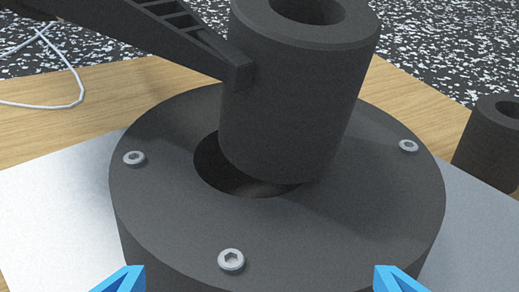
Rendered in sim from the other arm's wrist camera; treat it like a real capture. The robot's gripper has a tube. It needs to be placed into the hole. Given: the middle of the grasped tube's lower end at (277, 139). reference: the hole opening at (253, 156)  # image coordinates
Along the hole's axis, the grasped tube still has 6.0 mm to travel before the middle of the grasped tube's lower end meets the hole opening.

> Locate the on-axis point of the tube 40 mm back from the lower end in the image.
(302, 27)

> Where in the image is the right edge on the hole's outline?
(313, 161)

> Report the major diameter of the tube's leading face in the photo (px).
120 px

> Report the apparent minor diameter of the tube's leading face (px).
78 px

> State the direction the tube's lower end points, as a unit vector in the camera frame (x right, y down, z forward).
[-0.14, 0.73, 0.67]

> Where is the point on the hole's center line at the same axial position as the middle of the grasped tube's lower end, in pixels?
(254, 142)

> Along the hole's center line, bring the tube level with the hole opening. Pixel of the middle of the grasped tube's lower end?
(276, 153)

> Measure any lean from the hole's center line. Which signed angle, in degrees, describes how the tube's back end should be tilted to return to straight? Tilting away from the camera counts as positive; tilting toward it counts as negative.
+6°

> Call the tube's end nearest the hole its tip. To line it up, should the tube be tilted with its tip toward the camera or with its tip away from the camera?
Tilt it 6° with its tip toward the camera.

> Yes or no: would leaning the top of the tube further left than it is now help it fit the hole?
yes

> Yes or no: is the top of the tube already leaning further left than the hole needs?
no

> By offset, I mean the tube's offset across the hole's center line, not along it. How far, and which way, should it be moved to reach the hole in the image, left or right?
7.5 mm left

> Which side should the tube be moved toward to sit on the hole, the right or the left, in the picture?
left

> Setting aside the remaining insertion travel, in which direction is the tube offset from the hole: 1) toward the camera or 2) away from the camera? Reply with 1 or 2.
2

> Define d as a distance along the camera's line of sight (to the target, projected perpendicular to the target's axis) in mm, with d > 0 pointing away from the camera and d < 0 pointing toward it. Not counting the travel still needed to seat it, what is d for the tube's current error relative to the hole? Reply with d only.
2.6
